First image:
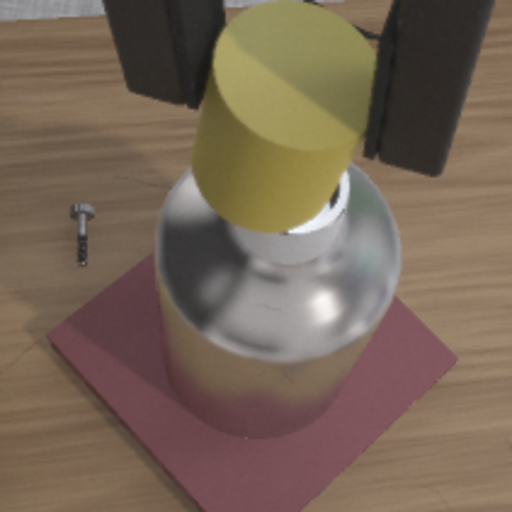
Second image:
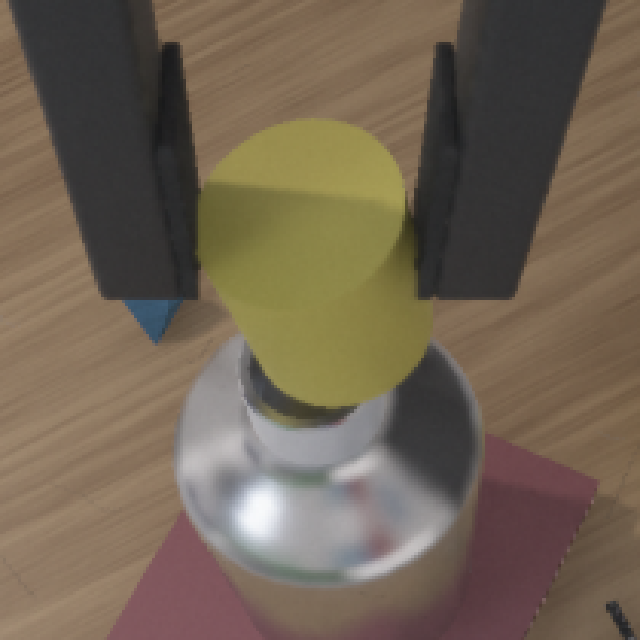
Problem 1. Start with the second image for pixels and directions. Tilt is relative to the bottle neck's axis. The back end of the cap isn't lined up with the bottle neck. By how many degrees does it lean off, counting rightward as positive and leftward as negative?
-7°
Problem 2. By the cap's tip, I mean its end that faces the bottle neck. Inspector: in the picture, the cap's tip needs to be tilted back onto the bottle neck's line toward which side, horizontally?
Left
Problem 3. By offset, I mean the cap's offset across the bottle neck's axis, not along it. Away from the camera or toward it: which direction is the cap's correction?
Toward the camera.
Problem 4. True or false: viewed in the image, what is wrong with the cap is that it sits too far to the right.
True
